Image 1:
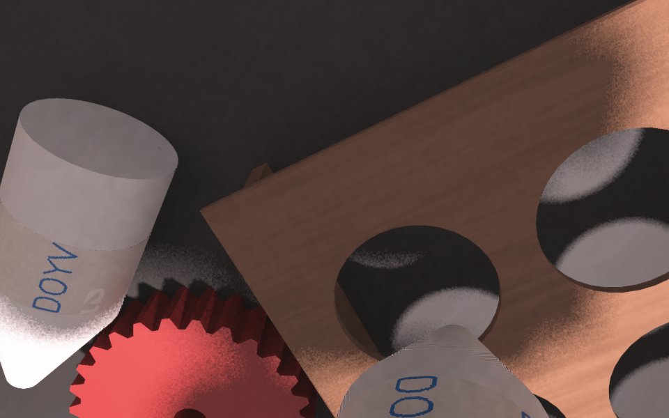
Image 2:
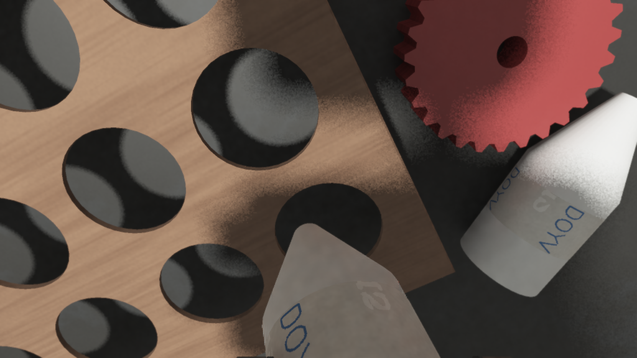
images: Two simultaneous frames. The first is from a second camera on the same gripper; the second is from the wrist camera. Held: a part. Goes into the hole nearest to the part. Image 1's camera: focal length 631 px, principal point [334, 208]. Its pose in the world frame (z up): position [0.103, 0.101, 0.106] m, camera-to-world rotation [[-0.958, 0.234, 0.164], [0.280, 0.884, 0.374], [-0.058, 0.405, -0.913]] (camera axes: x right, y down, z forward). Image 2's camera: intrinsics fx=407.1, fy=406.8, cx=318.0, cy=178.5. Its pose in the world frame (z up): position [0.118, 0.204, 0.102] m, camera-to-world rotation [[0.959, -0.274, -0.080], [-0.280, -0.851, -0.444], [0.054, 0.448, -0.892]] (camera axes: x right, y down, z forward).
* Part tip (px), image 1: [453, 343]
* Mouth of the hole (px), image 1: [416, 300]
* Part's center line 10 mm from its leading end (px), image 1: [449, 383]
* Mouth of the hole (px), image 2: [329, 231]
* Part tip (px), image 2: [307, 234]
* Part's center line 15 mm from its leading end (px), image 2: [324, 285]
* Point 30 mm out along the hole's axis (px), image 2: [343, 333]
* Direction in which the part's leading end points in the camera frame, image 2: [-0.23, -0.50, 0.83]
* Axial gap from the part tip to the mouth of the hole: 6.0 mm
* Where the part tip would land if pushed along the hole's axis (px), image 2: [306, 219]
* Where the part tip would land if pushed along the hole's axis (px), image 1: [449, 319]
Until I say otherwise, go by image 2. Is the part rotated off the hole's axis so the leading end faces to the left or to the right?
Left
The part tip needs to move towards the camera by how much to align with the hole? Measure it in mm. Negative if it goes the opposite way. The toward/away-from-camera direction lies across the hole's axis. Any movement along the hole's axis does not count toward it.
-3.6
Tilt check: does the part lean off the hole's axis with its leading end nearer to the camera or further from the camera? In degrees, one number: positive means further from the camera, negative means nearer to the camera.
-5
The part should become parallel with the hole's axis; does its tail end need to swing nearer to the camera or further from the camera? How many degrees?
5° nearer
